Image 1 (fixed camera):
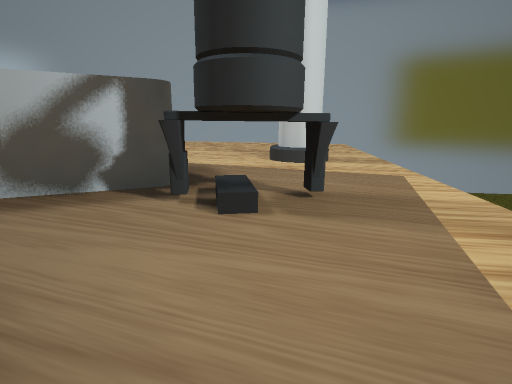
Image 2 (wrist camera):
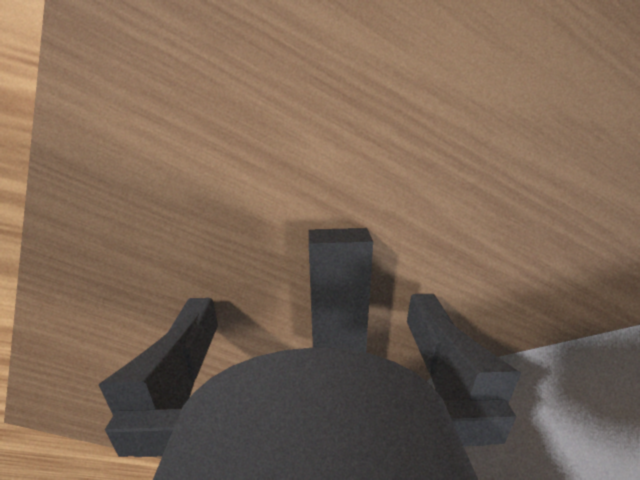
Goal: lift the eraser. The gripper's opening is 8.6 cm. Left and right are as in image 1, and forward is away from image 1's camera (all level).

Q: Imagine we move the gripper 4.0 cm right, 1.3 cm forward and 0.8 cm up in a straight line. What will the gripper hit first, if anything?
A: The eraser
